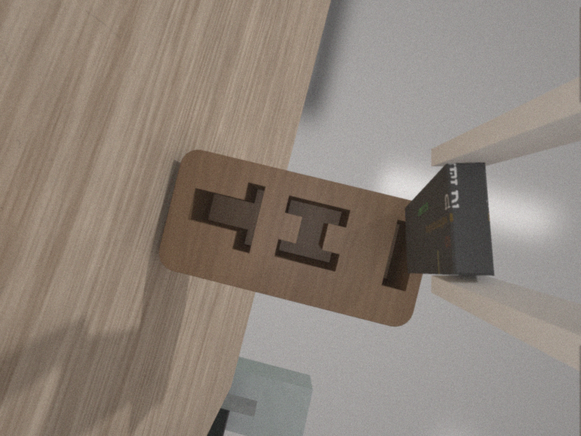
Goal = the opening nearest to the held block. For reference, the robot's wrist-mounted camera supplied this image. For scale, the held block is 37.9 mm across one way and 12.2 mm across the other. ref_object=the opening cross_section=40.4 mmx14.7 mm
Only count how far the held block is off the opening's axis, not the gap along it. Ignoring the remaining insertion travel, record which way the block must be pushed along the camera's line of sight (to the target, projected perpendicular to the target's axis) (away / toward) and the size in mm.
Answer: Toward, 4.9 mm
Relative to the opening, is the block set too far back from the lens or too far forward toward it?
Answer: Too far back from the lens, 4.9 mm.
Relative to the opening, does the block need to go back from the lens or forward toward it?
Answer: Forward toward the lens, 4.9 mm.
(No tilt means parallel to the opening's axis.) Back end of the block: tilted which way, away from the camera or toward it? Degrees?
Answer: Toward the camera, 9.7°
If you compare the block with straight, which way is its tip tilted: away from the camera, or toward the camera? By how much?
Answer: Away from the camera, 9.7 degrees
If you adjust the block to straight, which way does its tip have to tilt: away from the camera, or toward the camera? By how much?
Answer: Toward the camera, 9.7 degrees
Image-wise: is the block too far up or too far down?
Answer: Too far up
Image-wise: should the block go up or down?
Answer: Down
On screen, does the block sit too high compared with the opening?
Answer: Yes
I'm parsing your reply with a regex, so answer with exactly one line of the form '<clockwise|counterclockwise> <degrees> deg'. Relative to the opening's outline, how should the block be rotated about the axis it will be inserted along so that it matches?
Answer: clockwise 13.8 deg
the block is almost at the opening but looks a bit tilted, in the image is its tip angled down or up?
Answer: its tip is angled down.
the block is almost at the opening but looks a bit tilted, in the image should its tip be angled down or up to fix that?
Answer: its tip should be angled up.
